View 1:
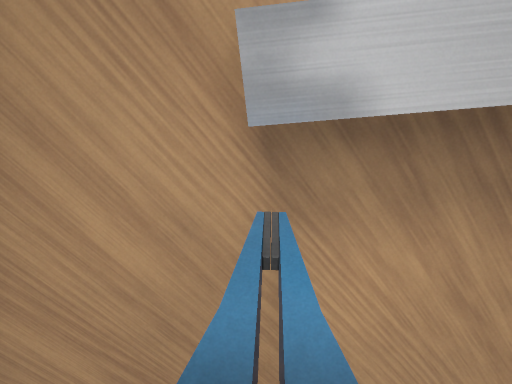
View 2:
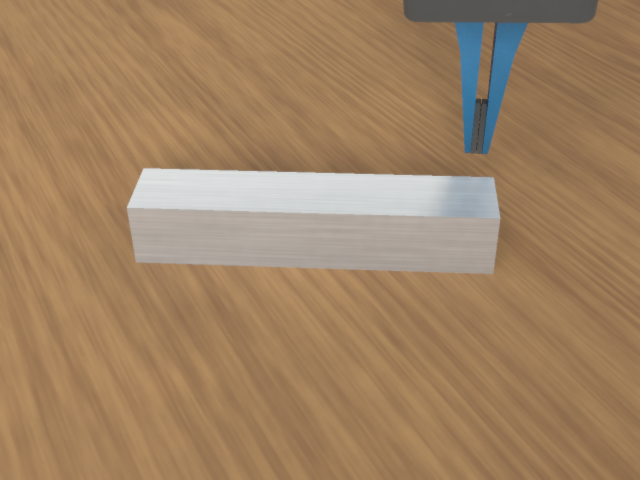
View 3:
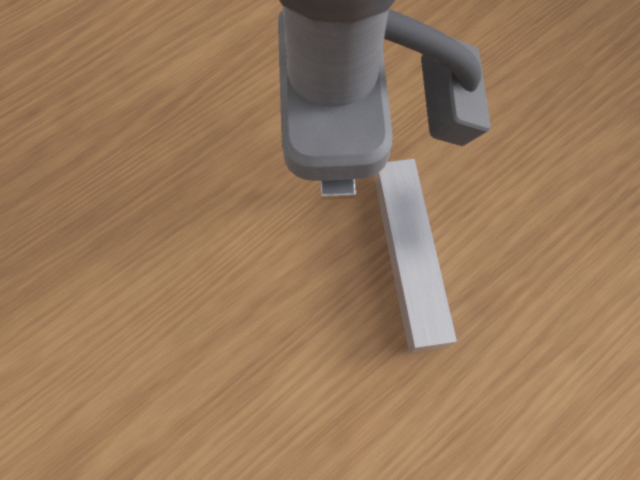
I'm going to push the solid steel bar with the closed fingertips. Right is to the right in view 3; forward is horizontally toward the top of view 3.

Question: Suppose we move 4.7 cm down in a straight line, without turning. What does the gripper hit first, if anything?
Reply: The table
